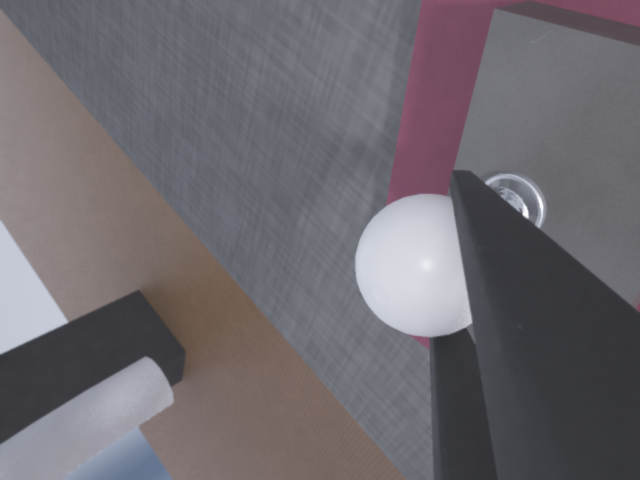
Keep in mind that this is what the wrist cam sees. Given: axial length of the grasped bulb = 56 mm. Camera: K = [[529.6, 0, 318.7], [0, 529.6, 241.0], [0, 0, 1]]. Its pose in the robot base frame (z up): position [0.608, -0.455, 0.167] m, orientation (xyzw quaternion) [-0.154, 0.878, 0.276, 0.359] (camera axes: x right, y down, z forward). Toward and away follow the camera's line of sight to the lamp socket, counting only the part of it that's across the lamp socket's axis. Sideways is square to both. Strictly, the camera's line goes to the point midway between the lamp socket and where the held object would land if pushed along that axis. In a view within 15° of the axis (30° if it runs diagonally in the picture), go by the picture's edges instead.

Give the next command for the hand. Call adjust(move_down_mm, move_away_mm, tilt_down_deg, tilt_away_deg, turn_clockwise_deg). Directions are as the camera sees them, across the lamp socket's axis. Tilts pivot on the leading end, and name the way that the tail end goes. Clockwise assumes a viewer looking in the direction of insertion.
adjust(-0.4, -0.2, 0, 0, 0)
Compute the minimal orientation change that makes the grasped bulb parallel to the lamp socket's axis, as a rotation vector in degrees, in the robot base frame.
[0, 0, 0]
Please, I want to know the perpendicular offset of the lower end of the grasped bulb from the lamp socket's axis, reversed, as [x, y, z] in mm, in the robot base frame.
[0.3, -0.4, 0.0]
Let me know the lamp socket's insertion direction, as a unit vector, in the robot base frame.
[0.00, 0.00, -1.00]
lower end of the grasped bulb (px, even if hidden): [503, 212]
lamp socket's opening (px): [508, 207]
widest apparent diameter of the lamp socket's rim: 62 px
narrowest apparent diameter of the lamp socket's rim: 52 px
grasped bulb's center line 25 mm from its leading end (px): [455, 245]
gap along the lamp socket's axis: 3 mm
